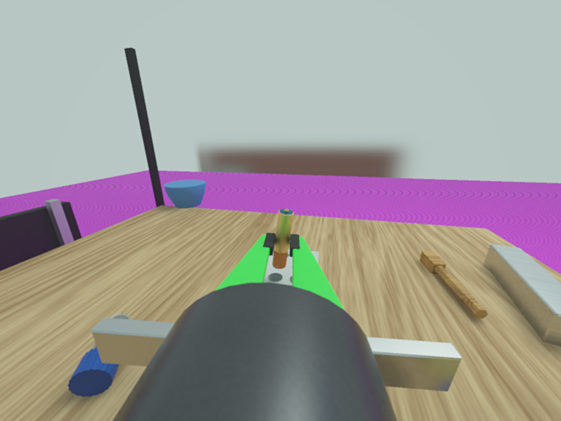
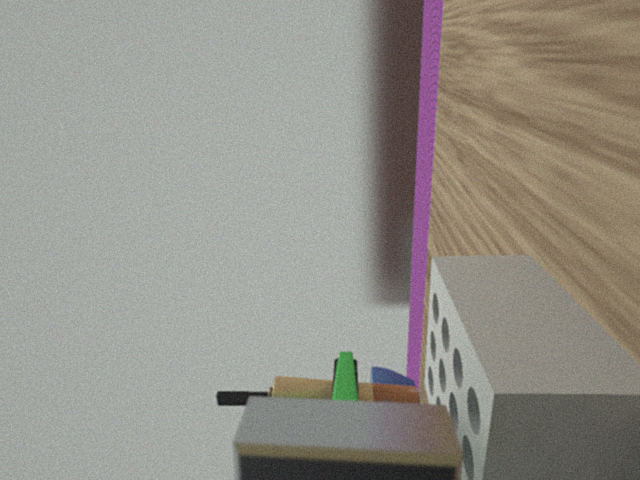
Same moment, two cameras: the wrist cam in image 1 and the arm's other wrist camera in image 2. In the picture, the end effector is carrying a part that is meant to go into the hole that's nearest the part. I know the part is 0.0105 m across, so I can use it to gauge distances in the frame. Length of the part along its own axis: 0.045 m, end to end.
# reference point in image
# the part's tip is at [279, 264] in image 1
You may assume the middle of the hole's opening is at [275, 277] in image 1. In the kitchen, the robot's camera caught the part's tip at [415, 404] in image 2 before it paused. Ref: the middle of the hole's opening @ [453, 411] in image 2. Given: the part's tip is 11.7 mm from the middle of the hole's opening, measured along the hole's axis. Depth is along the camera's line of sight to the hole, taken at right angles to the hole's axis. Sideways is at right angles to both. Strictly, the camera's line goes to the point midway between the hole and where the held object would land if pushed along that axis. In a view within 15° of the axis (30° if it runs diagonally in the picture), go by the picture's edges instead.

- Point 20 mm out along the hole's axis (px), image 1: [274, 254]
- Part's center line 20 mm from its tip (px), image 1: [282, 242]
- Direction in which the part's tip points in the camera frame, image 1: [-0.11, 0.91, 0.39]
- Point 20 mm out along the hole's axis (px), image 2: [388, 411]
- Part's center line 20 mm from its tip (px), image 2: [350, 399]
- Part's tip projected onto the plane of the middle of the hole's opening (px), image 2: [454, 404]
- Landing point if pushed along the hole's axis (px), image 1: [279, 278]
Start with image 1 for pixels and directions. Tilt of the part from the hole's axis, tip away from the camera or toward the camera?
Away
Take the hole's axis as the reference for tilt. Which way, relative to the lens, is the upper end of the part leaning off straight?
Toward the lens
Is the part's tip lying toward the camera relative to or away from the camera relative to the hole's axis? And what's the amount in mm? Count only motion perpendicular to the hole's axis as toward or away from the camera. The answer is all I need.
1.1 mm toward
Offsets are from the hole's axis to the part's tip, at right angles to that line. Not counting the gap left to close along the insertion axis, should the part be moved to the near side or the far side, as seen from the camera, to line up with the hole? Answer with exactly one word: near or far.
far
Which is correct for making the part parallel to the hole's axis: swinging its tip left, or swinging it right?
Right
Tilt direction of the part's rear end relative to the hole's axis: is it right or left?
Right
